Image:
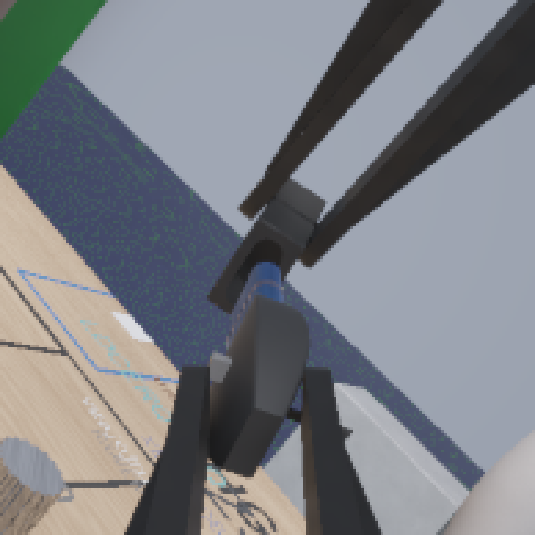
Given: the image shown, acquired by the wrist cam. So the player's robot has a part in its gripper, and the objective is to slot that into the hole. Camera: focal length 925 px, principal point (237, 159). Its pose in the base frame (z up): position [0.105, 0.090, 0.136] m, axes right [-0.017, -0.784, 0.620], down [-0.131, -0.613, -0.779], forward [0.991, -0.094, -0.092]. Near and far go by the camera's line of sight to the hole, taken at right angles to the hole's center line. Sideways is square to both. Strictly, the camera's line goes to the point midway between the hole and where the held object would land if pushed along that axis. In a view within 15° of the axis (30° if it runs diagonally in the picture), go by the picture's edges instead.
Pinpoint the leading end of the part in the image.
(255, 296)
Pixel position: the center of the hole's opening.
(254, 274)
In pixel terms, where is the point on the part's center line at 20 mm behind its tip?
(253, 378)
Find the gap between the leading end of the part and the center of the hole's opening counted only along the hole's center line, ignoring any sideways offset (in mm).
7.6
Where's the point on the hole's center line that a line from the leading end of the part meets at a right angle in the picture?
(242, 294)
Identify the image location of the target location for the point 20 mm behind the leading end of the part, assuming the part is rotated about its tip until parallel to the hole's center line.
(220, 359)
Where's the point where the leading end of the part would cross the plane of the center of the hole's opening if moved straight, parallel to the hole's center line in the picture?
(265, 276)
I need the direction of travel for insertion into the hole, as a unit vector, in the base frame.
[0.96, -0.11, 0.27]
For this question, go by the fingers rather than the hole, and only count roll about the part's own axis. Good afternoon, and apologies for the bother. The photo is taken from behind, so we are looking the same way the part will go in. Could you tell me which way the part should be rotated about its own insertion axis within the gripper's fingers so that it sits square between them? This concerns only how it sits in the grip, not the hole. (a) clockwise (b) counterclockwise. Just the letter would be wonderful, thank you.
b
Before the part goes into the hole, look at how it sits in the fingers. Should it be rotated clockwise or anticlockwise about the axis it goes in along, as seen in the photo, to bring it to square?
It should be rotated anticlockwise.
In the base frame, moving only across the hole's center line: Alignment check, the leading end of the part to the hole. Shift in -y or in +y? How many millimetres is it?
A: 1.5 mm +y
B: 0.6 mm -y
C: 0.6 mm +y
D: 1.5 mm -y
A
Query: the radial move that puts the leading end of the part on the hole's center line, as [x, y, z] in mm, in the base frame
[0.5, 1.5, -1.0]
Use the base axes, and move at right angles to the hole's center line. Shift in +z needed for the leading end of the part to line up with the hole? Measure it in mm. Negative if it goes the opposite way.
-1.0
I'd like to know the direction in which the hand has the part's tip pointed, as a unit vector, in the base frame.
[0.96, 0.13, 0.23]
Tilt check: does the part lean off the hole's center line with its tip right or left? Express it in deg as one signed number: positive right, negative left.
-14
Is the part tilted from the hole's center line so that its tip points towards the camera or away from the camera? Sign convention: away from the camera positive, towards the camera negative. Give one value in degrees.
-1
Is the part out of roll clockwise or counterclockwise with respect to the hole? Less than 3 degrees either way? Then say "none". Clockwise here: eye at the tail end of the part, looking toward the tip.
Counterclockwise
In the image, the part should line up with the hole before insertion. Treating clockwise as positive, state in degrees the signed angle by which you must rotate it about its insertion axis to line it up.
+7°
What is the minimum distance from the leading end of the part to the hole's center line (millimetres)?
1.9
